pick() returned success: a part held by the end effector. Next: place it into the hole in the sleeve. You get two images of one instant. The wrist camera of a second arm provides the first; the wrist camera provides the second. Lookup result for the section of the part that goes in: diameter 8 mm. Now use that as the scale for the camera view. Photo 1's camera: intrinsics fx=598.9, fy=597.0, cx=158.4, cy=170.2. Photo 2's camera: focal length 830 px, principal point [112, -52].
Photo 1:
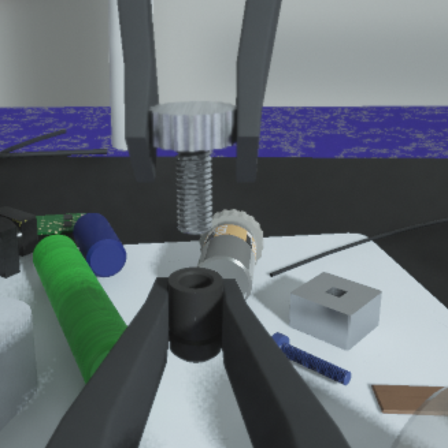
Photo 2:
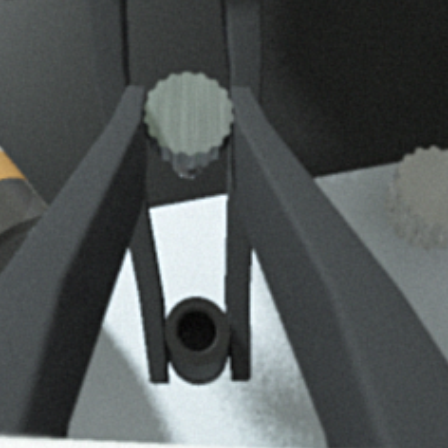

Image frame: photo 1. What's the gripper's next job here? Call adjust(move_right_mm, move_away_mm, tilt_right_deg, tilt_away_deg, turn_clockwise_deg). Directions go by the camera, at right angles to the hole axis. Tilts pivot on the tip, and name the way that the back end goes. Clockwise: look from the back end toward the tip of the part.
adjust(0.2, 30.4, 1, -2, 0)
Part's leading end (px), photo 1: [195, 228]
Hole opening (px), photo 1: [195, 279]
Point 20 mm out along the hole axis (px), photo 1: [195, 215]
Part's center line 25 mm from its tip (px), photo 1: [193, 120]
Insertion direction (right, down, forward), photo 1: [0.02, 0.95, 0.30]
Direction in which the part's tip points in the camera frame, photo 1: [0.03, 0.96, 0.26]
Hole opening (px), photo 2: [197, 330]
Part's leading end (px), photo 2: [187, 162]
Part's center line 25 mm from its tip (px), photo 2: [188, 117]
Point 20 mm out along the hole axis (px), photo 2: [196, 306]
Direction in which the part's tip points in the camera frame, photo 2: [0.07, 0.59, 0.80]
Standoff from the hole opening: 29.0 mm
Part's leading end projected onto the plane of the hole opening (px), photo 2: [189, 208]
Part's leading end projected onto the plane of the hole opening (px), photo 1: [194, 339]
